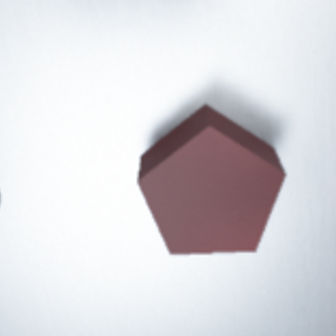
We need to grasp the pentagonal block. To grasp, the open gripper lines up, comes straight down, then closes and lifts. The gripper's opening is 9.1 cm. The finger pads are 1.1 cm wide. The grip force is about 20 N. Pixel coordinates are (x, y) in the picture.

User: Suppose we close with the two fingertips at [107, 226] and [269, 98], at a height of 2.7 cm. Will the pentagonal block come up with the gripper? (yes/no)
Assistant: yes
